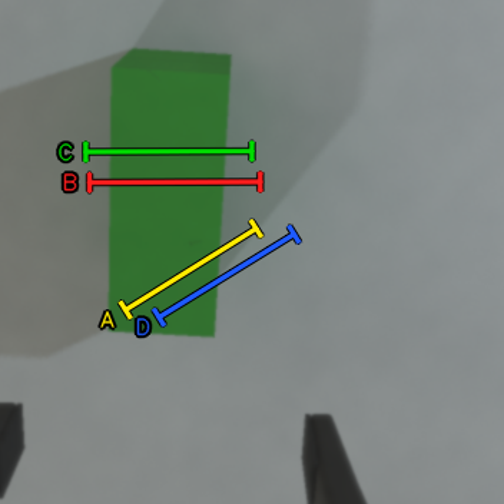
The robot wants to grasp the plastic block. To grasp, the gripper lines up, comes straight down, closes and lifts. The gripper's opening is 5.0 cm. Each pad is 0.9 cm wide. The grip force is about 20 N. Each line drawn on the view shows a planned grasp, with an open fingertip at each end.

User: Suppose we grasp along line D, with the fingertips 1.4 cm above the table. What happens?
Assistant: A finger catches its edge, and pushes it aside.
